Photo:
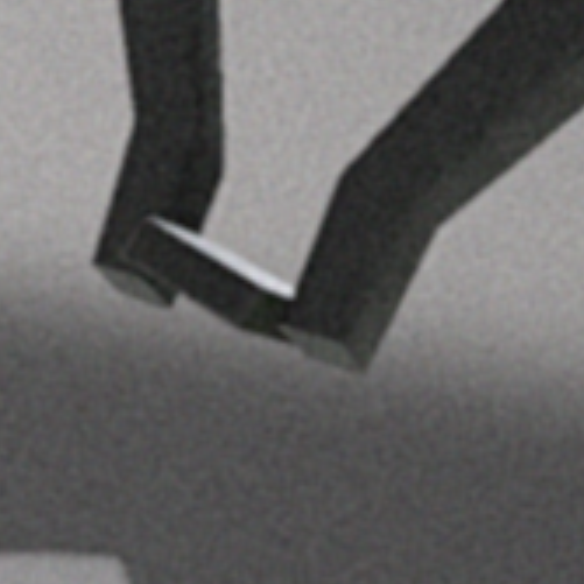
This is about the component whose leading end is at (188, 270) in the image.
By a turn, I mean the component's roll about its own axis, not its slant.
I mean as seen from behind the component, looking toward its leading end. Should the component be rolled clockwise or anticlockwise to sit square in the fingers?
Clockwise
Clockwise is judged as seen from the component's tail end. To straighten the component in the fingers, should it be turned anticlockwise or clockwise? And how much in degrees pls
Clockwise, 15.0°
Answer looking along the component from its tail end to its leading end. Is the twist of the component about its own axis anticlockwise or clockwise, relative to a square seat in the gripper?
Anticlockwise
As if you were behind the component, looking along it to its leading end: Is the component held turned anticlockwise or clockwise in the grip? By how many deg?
Anticlockwise, 15.0°
